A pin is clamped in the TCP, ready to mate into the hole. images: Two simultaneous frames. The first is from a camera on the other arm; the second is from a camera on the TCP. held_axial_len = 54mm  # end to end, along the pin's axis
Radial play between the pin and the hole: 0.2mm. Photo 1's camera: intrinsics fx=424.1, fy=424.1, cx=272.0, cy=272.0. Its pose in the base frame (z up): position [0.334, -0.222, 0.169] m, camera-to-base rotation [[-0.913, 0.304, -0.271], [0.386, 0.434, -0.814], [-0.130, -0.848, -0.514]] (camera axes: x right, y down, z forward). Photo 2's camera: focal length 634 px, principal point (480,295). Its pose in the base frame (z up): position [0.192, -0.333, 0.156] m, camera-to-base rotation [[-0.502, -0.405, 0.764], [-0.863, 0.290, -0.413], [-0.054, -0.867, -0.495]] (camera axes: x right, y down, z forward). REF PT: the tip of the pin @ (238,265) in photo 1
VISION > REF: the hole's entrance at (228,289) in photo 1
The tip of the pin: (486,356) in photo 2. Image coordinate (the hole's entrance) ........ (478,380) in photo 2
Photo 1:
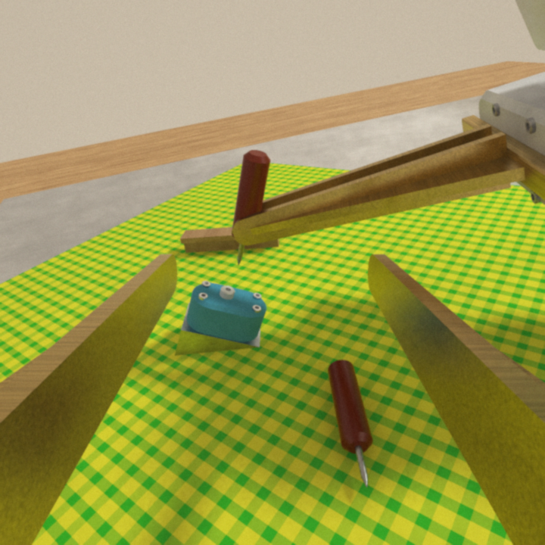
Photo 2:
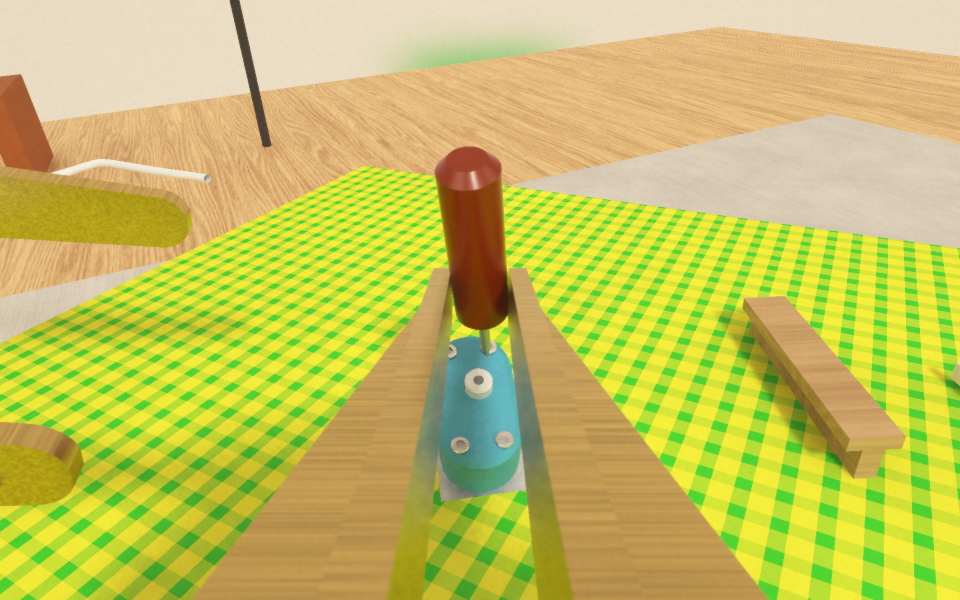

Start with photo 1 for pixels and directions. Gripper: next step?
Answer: Tilt the pin's rear end 5° right and 4° to the far side, pivoting on its tip. Shift the pin 1.6 mm left and 1.7 mm to the near side. Then push it straight in.
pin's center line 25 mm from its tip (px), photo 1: (246,217)
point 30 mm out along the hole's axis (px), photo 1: (243,234)
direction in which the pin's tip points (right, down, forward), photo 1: [-0.19, 0.81, 0.56]
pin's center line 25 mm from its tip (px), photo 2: (479,280)
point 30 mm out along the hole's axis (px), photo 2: (478,307)
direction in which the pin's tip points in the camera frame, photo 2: [0.07, 0.66, 0.74]
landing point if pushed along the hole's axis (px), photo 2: (486,385)
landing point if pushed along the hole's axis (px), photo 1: (231,288)
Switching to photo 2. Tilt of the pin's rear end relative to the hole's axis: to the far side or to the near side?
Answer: far side
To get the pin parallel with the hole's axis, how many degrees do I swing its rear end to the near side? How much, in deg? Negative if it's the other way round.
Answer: 5
